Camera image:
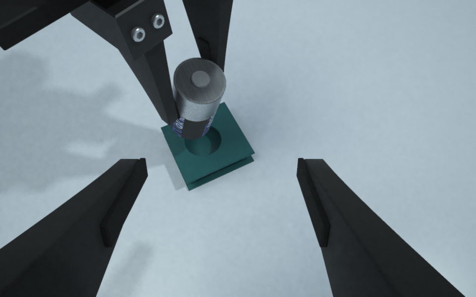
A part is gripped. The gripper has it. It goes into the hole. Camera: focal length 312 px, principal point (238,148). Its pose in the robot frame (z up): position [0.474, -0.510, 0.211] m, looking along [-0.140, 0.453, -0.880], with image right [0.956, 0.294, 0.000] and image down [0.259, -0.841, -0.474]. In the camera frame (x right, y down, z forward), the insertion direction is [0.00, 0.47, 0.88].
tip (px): (190,120)
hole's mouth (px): (203,139)
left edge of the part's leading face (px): (169,123)
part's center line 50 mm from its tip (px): (200,79)
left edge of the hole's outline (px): (184,143)
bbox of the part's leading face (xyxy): [169, 102, 210, 139]
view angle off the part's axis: 24°
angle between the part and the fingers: 20°
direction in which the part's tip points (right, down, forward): [-0.24, 0.32, 0.92]
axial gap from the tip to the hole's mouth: 30 mm
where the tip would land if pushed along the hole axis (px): (195,143)
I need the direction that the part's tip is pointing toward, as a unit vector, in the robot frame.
[-0.28, 0.08, -0.96]
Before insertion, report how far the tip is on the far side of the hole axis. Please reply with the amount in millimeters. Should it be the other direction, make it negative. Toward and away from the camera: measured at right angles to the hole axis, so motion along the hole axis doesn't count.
-2
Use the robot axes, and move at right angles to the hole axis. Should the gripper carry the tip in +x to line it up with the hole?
yes
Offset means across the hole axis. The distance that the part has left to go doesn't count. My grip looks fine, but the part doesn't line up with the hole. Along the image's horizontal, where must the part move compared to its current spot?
To the right of it.
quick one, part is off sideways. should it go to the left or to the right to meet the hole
to the right
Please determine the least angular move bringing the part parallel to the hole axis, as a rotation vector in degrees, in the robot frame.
[-5, -16, 0]
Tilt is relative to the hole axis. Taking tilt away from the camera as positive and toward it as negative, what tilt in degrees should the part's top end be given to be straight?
+12°
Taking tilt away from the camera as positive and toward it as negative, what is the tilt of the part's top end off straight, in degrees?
-12°
